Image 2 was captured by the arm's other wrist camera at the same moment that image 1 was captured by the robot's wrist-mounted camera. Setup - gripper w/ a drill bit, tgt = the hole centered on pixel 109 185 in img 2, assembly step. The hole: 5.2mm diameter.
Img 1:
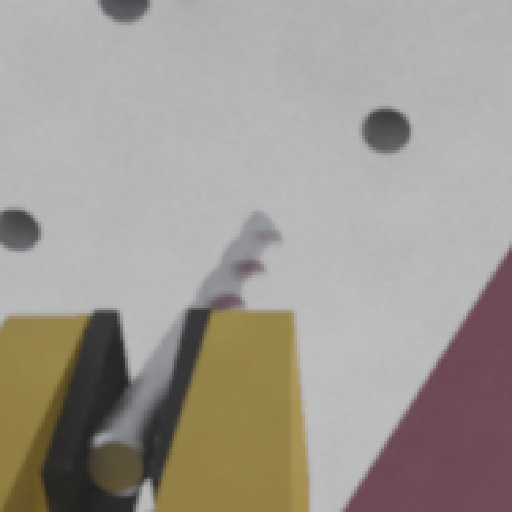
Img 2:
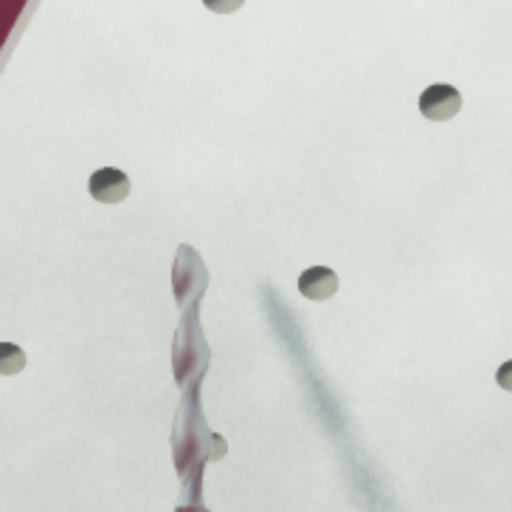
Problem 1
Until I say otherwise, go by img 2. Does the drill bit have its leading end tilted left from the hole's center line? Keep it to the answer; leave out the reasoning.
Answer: yes

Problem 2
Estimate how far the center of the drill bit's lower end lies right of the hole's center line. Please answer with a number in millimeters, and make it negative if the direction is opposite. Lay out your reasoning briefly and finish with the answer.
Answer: Leading end at (191, 254), hole at (109, 185)
Gap along the axis ≈ 17.8 mm
Pushed straight in, it lands at (197, 169)
Its miss has a component of 85.8 px right
Scale that way ≈ 8.36 px/mm
Offset = 85.8 / 8.36 = 10.3 mm
Answer: 10.3

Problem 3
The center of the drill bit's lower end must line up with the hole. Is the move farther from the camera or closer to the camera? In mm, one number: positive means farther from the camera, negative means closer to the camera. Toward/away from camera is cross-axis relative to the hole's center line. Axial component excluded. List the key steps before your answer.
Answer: Img 2: leading end at (191, 254), hole at (109, 185)
Img 1: leading end at (266, 229), hole at (386, 130)
Let g be the gap along the axis, d the offset away from img 2's camera, and s the offset to the right in img 2
s ≈ 10.3 mm
In img 2 it looks 5.9 mm out along the axis: 0.53 g + 0.85 d - 0.04 s = 5.9
In img 1 it looks 10.2 mm out along the axis: 0.4 g - 0.92 d - 0.03 s = 10.2
Solving: g = 17.8 mm, d = -3.7 mm
Answer: 3.7

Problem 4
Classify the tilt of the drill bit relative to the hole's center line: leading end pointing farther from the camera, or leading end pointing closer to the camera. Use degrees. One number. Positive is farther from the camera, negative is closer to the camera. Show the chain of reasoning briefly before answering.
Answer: Leading end at (191, 254)
30 mm back along its center line: (192, 492)
If it were straight, that would be at (175, 440)
The difference has a component of 55.2 px farther from the camera
At about 8.51 px/mm, that's 55.2 / 8.51 = 6.5 mm
Its back end leans asin(6.5 / 30) = 13° that way, so its leading end points closer to the camera
Answer: -13
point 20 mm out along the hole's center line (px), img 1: (378, 218)
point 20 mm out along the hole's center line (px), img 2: (92, 284)
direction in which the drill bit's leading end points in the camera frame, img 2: [-0.05, -0.59, 0.80]
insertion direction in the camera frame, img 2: [-0.01, -0.40, 0.92]
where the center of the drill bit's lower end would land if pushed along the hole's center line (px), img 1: (283, 151)
